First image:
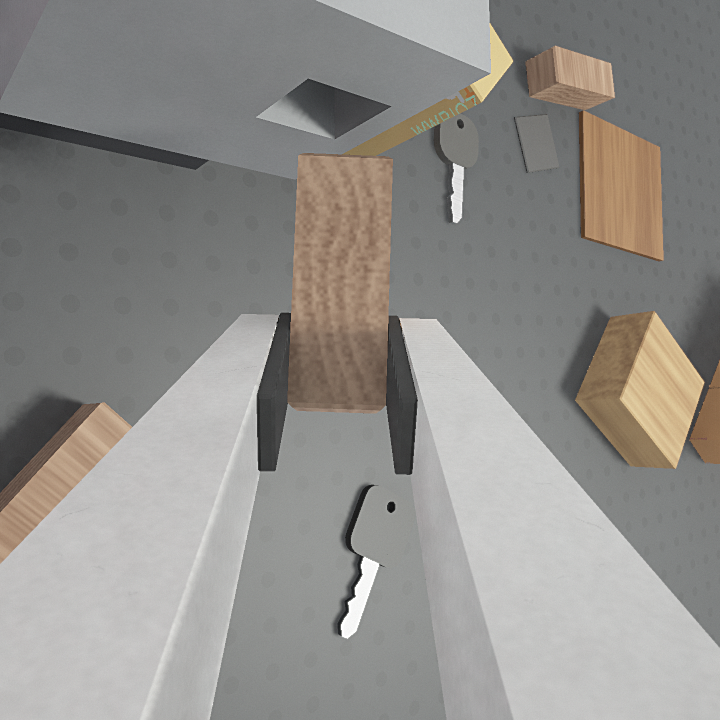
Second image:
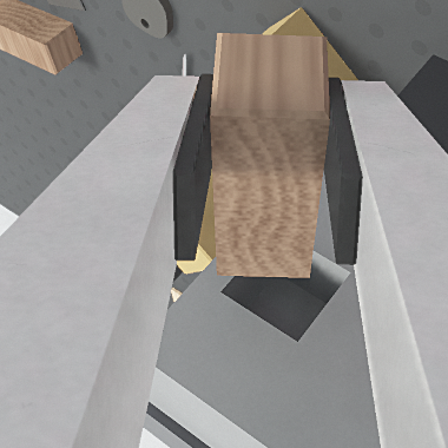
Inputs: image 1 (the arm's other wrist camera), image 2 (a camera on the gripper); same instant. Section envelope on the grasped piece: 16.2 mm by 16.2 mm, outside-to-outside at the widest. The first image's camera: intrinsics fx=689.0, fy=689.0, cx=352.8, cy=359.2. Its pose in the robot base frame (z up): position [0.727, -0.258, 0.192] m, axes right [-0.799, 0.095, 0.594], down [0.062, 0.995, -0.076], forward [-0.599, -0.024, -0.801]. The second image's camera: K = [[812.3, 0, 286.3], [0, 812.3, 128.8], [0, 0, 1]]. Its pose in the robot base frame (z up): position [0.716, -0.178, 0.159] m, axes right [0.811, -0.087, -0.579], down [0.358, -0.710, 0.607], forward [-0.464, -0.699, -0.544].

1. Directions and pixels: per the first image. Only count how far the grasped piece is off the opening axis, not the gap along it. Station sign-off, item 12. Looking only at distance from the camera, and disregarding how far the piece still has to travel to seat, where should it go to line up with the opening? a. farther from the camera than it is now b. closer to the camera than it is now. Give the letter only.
b

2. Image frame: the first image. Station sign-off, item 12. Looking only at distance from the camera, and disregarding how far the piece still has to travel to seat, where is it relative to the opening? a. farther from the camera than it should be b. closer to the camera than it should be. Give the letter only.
a

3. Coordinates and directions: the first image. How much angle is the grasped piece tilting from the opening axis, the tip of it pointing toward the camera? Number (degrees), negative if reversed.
-2

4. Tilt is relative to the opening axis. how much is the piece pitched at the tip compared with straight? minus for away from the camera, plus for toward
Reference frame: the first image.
-2°

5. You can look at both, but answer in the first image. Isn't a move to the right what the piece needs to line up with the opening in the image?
No

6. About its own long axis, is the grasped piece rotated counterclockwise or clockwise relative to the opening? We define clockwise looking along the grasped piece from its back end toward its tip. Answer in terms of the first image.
Counterclockwise

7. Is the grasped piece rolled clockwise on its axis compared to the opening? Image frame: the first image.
No
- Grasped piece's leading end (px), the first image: [345, 170]
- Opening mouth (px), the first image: [322, 111]
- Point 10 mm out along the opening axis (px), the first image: [323, 166]
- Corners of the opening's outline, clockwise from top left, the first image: [255, 117], [308, 78], [391, 106], [334, 139]
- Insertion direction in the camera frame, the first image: [-0.01, -1.00, 0.08]
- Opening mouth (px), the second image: [286, 282]
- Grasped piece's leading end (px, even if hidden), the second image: [264, 239]
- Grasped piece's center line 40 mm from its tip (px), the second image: [270, 88]
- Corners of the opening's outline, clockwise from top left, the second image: [275, 228], [350, 272], [297, 342], [220, 292]
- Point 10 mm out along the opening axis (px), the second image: [285, 252]
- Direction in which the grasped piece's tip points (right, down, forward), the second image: [-0.04, 0.65, 0.76]
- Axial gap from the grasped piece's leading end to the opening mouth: 10 mm
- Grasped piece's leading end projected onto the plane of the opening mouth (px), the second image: [265, 269]
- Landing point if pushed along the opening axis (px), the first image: [344, 118]
